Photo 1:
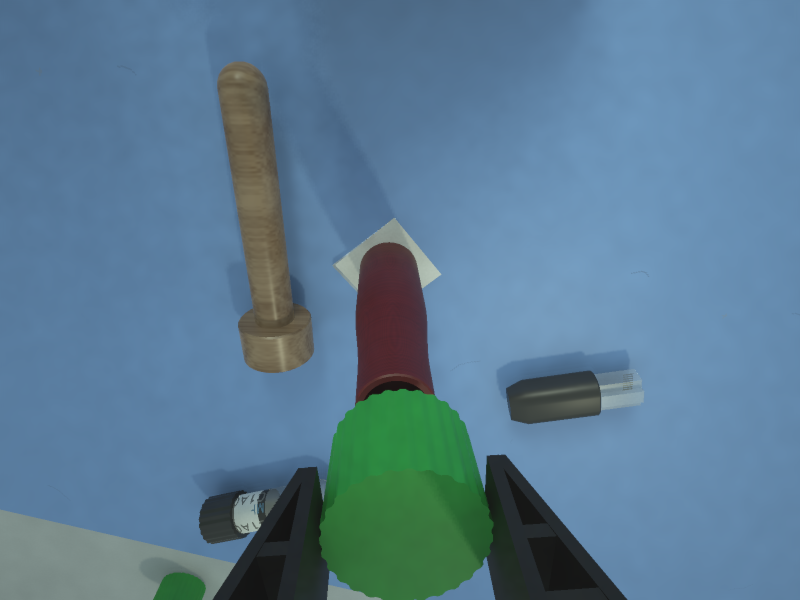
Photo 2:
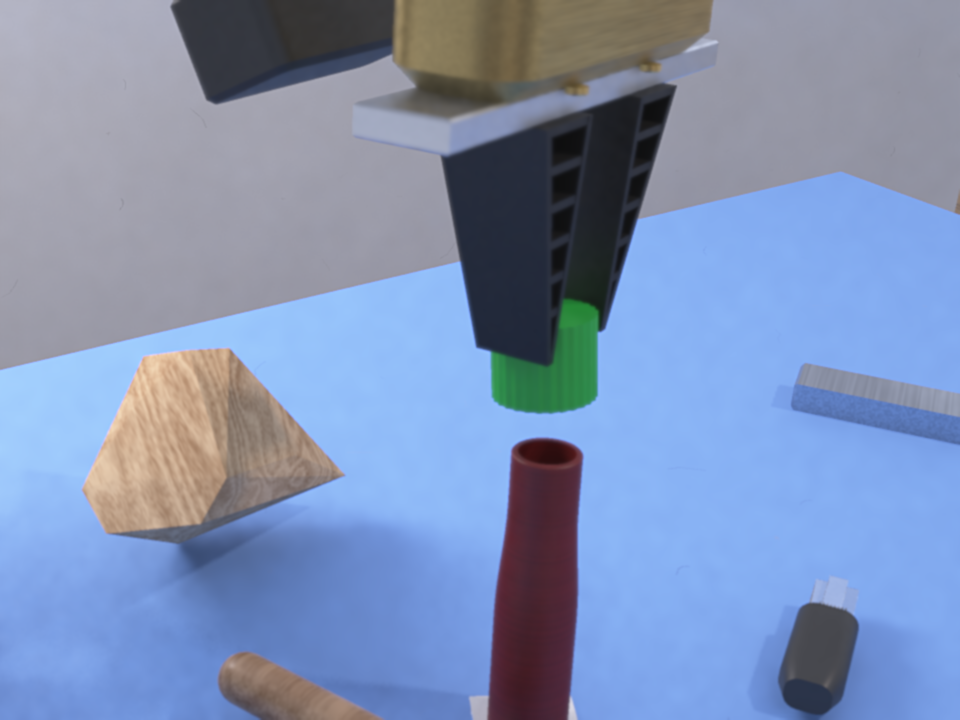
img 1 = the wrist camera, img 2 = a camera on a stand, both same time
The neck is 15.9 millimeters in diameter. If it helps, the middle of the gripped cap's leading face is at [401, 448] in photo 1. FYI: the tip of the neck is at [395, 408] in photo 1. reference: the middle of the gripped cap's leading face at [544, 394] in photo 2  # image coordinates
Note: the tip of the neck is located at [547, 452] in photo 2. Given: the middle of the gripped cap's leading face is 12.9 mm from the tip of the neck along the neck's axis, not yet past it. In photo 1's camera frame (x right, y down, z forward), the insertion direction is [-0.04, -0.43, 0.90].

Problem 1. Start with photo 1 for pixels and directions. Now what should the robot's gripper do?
Swing the gripped cap's back end 5.0 degrees away from the camera, pivoting on its leading end. Move the gripped cap 1.9 mm away from the camera. Then push it straight on.
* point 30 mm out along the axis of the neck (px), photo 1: [402, 549]
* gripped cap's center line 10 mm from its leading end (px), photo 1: [403, 492]
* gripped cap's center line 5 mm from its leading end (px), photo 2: [544, 372]
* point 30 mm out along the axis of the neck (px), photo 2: [556, 323]
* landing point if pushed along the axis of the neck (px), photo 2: [540, 448]
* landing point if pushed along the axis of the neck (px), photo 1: [398, 400]
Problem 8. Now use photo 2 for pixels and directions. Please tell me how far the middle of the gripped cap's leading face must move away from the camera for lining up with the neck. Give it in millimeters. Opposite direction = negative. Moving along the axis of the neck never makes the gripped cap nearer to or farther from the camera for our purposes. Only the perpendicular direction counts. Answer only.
-1.4
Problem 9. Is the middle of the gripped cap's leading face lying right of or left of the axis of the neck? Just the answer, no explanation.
left
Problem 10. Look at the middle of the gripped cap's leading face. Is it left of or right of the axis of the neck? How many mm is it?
1.5 mm left
